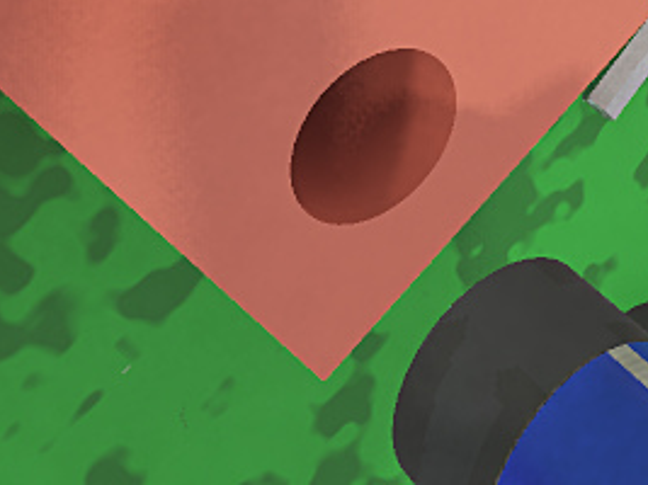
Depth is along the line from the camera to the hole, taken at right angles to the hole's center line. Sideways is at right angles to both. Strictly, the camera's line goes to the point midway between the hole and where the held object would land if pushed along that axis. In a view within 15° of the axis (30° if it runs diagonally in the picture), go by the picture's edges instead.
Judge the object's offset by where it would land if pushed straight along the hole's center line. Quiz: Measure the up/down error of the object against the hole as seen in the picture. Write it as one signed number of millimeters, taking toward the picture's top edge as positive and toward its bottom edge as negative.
-5.7 mm

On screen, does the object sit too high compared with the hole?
No

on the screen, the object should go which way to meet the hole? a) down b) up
b

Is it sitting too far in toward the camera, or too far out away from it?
Too far in toward the camera

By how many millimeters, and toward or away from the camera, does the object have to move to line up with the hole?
4.9 mm away from the camera.
